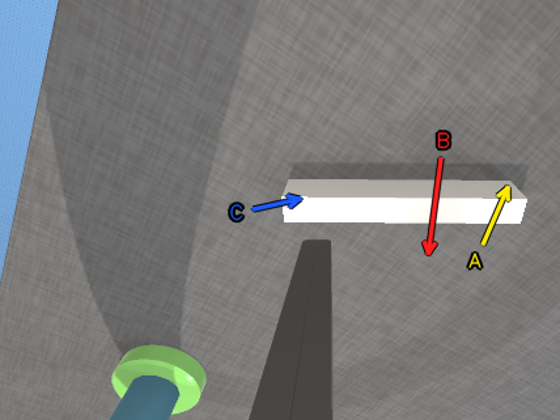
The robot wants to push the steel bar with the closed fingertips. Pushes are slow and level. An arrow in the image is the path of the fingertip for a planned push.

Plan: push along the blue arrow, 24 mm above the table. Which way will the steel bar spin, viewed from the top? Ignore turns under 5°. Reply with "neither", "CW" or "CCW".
neither
